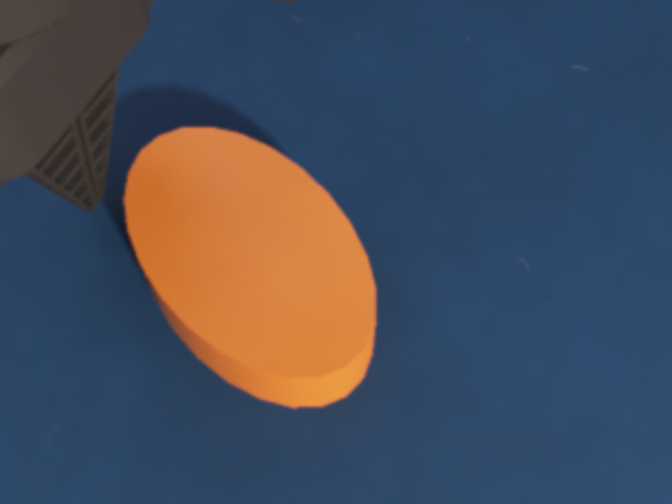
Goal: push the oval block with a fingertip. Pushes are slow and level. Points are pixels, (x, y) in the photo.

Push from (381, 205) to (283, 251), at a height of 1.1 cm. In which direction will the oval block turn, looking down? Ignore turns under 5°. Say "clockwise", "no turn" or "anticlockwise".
no turn
